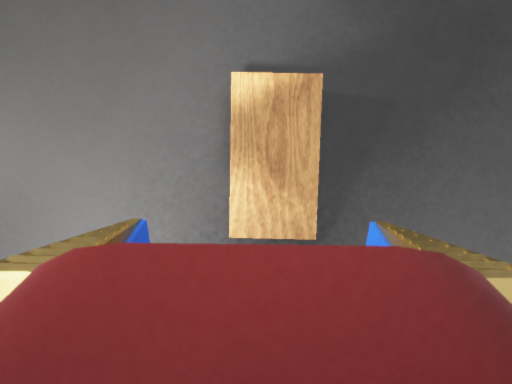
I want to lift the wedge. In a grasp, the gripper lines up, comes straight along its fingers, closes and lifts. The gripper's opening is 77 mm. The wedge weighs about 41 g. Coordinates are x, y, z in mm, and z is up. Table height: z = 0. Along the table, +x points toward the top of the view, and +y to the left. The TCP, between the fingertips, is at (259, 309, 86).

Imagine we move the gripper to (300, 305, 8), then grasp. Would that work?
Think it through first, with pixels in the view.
Open fingertips: (201, 163) and (326, 165)
Their height above the table: 8 mm
Way in: clear.
The fingers overlap it by 6 mm from their tips.
Width at the pads: 54 mm
Once gripped, the pads press on it head-on.
Weight: about 41 g
Center of mass: (274, 139)
The pads can hold that.
Answer: Yes
